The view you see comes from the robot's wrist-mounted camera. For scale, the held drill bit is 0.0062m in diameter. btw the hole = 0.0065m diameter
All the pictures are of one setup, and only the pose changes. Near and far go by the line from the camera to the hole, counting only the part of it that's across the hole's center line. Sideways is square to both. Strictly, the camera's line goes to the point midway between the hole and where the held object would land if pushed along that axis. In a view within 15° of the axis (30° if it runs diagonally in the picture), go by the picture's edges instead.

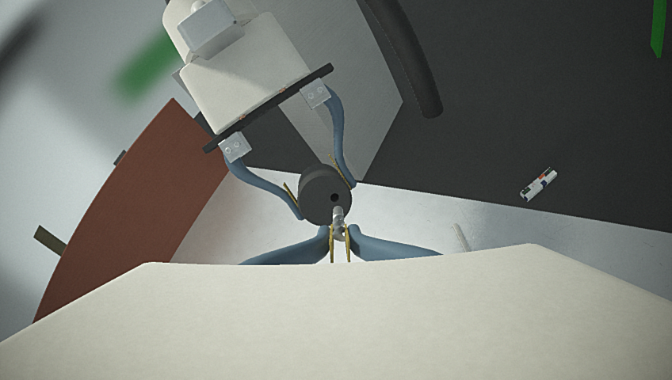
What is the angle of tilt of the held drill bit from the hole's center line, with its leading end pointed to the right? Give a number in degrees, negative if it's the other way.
3

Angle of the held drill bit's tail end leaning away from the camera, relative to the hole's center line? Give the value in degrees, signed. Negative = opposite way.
-11

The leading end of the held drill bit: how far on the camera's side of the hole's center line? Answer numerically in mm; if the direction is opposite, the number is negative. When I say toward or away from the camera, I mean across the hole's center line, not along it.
-3
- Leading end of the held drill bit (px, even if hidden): (337, 210)
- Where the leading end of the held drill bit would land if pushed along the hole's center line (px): (334, 201)
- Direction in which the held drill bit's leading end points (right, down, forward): [0.00, -0.08, 1.00]

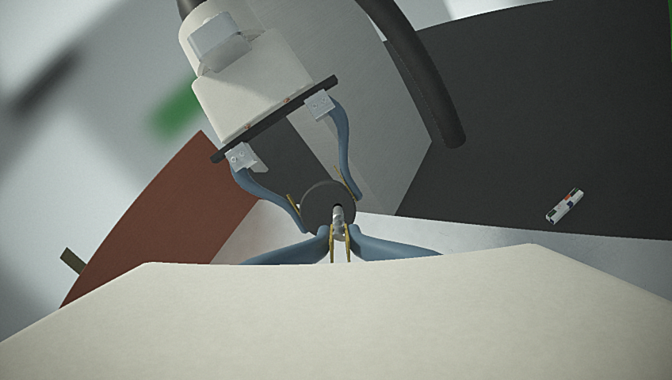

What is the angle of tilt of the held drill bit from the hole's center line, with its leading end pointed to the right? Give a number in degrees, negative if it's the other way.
0

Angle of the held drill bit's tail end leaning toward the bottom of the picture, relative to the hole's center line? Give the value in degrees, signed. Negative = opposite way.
0

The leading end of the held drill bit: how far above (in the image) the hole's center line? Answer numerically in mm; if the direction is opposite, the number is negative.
0
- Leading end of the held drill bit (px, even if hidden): (337, 210)
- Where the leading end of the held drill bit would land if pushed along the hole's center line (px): (337, 207)
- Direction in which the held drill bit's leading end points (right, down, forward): [0.00, -0.08, 1.00]

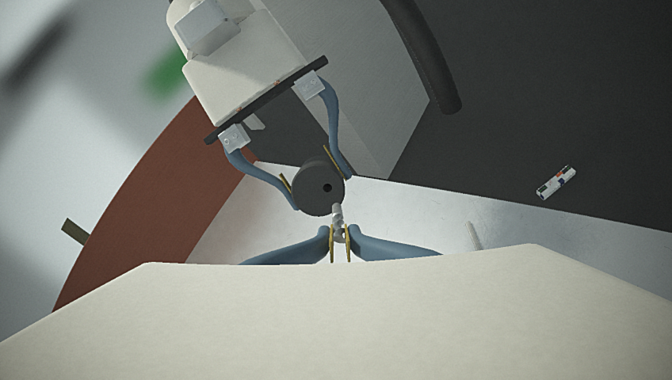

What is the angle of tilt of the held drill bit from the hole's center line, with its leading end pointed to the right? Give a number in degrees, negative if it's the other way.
0

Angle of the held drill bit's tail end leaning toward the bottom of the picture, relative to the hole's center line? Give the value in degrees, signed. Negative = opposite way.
-7

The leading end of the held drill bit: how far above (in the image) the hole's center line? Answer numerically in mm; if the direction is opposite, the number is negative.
-7
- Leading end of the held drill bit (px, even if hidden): (336, 207)
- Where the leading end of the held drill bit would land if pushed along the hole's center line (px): (336, 198)
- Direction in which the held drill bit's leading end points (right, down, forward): [-0.01, -0.12, 0.99]

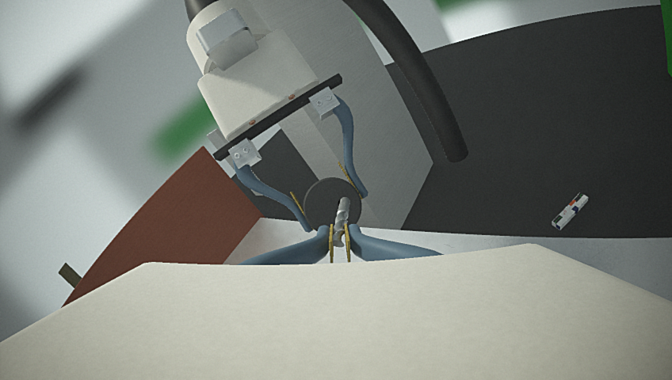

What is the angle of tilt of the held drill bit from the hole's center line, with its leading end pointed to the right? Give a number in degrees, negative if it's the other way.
4

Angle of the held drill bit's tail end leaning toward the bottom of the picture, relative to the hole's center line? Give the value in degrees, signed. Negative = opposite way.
12

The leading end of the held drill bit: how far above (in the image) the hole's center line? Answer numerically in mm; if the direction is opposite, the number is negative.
2
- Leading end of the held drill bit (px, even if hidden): (345, 201)
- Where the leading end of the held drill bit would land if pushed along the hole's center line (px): (344, 201)
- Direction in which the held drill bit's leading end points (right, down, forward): [0.07, -0.19, 0.98]

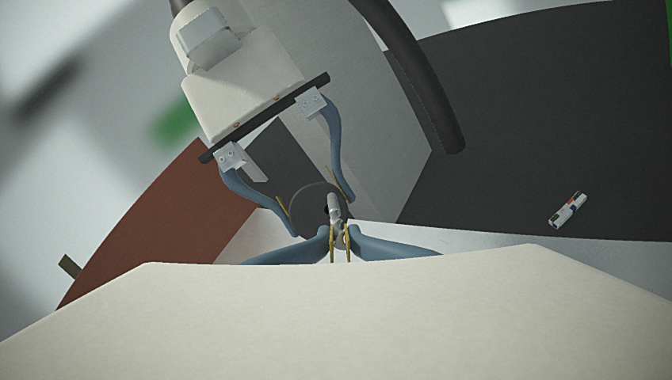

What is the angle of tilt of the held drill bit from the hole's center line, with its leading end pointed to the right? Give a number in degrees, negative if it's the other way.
-4

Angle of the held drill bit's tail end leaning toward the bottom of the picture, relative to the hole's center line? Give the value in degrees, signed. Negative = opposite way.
12

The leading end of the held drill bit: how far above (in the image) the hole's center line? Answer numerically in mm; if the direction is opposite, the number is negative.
8
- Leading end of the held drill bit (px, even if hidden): (331, 196)
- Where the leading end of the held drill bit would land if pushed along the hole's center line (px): (331, 196)
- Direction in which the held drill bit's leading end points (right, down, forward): [-0.07, -0.25, 0.97]

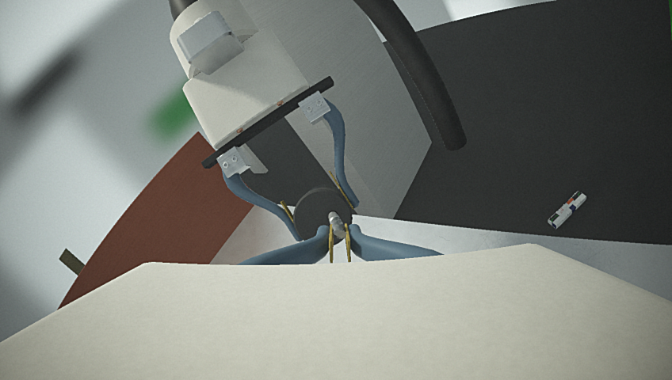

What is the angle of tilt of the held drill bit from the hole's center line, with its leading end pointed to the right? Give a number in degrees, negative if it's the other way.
-3

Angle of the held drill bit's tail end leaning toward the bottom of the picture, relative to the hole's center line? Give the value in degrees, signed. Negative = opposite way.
-4

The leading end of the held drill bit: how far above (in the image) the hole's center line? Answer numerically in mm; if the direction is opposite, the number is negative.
0
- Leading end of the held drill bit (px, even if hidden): (333, 216)
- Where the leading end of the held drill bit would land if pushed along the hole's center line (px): (333, 215)
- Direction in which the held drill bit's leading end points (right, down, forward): [-0.05, 0.00, 1.00]

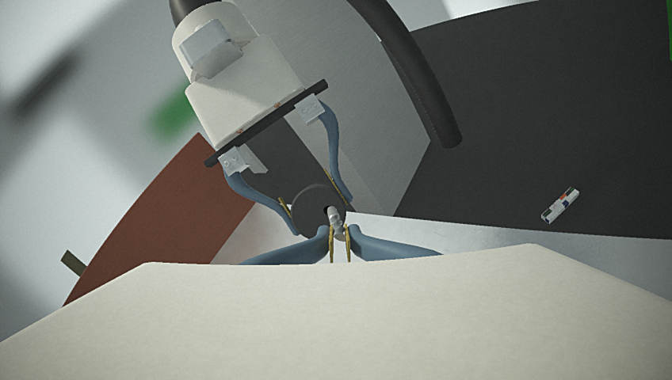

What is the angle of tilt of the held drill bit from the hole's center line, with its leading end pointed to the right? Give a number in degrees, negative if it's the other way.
-4

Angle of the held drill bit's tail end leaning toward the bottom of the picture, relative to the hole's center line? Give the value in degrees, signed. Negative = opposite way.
0

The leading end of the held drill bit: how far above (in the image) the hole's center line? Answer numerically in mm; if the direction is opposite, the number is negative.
2
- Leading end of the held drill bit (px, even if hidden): (331, 210)
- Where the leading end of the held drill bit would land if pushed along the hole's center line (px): (332, 207)
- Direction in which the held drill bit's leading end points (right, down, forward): [-0.06, -0.07, 1.00]

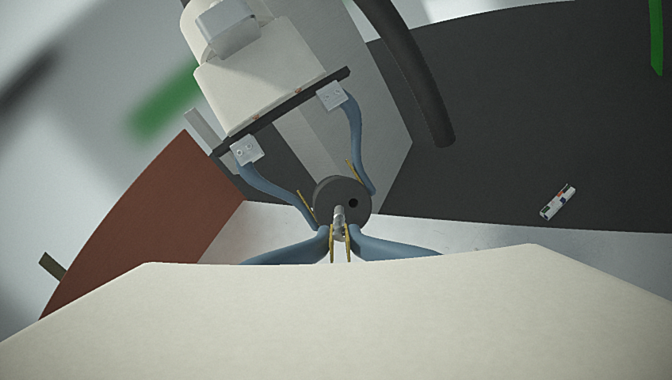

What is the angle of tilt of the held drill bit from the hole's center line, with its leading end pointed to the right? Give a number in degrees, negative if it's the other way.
5

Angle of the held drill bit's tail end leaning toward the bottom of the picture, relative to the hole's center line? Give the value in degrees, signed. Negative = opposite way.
1

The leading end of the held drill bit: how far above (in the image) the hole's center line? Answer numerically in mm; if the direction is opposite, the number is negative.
-4
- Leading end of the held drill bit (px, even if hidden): (339, 209)
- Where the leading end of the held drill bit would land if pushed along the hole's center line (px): (339, 209)
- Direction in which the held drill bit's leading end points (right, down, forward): [0.01, -0.09, 1.00]
